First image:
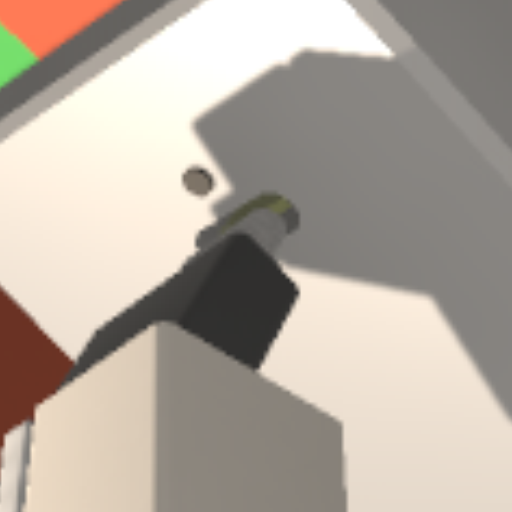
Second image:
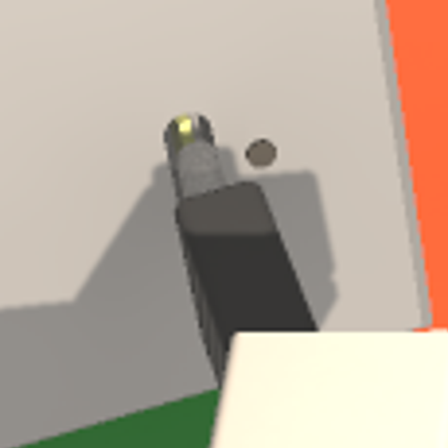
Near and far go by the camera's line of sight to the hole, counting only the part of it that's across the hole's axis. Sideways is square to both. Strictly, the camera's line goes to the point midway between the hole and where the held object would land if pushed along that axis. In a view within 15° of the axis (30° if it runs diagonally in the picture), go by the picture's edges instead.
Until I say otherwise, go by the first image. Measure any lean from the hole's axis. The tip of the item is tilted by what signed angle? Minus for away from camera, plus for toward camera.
-10°
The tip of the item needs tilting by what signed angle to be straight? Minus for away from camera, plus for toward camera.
+10°
